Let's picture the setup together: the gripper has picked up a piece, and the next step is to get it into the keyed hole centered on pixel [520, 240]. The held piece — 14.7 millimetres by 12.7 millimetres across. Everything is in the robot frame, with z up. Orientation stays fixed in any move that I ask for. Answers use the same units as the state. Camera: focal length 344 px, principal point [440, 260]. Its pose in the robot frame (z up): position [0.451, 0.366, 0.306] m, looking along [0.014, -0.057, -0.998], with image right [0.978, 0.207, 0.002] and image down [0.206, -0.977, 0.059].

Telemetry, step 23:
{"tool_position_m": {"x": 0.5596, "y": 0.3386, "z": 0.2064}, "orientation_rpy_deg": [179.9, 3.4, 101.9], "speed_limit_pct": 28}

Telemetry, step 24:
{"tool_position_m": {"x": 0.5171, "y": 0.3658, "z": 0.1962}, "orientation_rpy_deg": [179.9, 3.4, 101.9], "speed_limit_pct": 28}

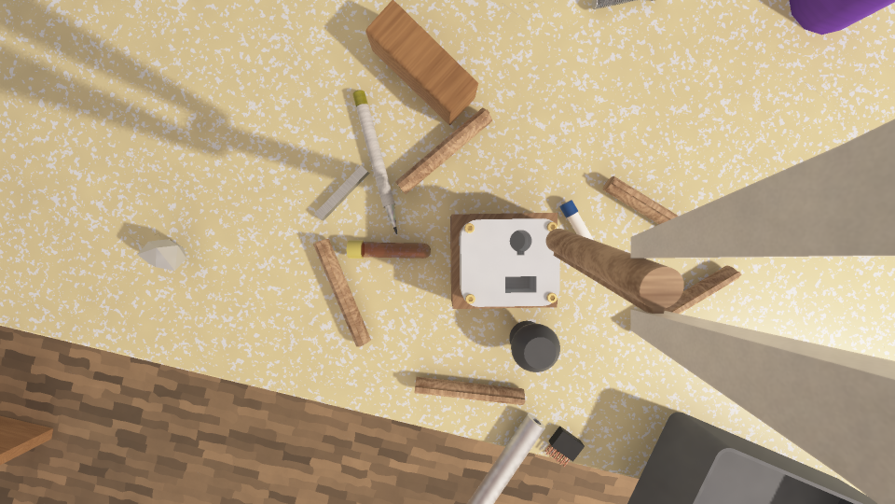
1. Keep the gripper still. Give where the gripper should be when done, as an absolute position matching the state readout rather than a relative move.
{"x": 0.5171, "y": 0.3658, "z": 0.1962}
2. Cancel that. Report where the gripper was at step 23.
{"x": 0.5596, "y": 0.3386, "z": 0.2064}
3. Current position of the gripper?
{"x": 0.5171, "y": 0.3658, "z": 0.1962}
